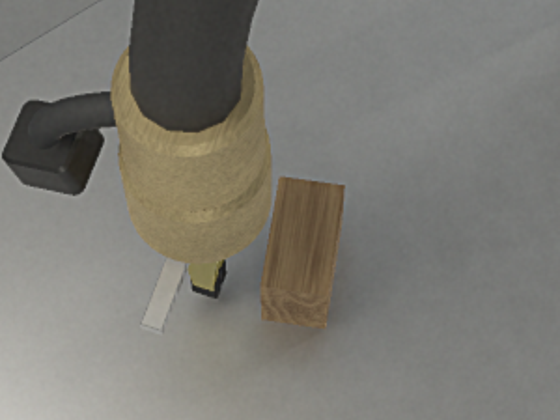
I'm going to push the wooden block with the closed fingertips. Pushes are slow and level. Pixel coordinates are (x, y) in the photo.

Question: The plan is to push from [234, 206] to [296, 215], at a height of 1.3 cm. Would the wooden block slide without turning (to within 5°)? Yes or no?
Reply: No
